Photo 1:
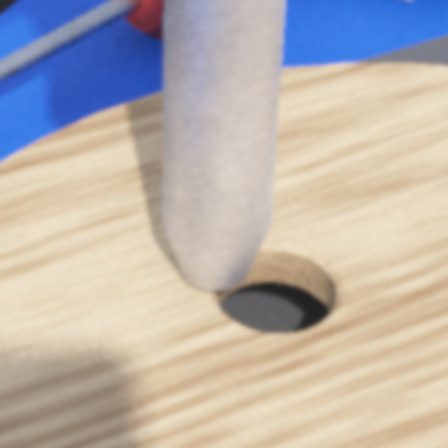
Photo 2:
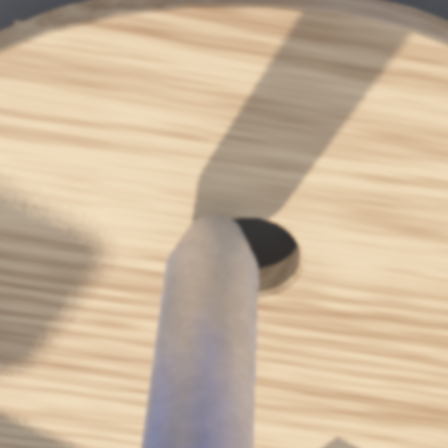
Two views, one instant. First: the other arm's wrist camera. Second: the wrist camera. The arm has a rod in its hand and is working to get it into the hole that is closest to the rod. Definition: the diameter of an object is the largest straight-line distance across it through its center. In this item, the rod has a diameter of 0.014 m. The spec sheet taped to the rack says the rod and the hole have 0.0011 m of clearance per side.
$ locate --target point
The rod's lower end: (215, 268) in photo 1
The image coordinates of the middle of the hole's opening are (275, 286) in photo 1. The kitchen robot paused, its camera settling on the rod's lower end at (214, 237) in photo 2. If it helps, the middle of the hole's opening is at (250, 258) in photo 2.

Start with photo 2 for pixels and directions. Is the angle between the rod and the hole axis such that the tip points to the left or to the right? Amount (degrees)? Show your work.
Tip at (214, 237)
30 mm back along its center line: (203, 377)
If it were straight, that would be at (199, 382)
The difference has a component of 3.7 px to the right
At about 7.46 px/mm, that's 3.7 / 7.46 = 0.5 mm
Its back end leans asin(0.5 / 30) = 1° that way, so its tip points to the left
Final answer: 1° left
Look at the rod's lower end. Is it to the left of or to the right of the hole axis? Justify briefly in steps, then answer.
Tip at (214, 237), hole at (250, 258)
Gap along the axis ≈ 1.8 mm
Pushed straight in, it lands at (215, 229)
Its miss has a component of 37.9 px to the left
Scale that way ≈ 6.26 px/mm
Offset = 37.9 / 6.26 = 6.1 mm
Final answer: Left
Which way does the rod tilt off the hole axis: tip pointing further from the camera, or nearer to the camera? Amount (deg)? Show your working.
Tip at (214, 237)
30 mm back along its center line: (203, 377)
If it were straight, that would be at (199, 382)
The difference has a component of 5.2 px nearer to the camera
At about 4.99 px/mm, that's 5.2 / 4.99 = 1.0 mm
Its back end leans asin(1.0 / 30) = 2° that way, so its tip points further from the camera
Final answer: 2° further
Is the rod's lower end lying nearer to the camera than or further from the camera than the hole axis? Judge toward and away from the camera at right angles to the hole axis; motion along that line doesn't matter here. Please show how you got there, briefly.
Photo 2: tip at (214, 237), hole at (250, 258)
Photo 1: tip at (215, 268), hole at (275, 286)
Let g be the gap along the axis, d the offset away from photo 2's camera, and s the offset to the right in photo 2
s ≈ -6.1 mm
In photo 2 it looks -3.1 mm out along the axis: 0.67 g + 0.74 d + 0.02 s = -3.1
In photo 1 it looks 1.8 mm out along the axis: 0.73 g - 0.54 d + 0.42 s = 1.8
Solving: g = 1.8 mm, d = -5.7 mm
Final answer: Nearer
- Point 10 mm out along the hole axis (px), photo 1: (280, 229)
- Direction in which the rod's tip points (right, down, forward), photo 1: [0.01, 0.75, 0.66]
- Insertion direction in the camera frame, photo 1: [0.01, 0.72, 0.69]
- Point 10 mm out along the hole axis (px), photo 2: (248, 302)
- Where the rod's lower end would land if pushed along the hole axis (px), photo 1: (214, 278)
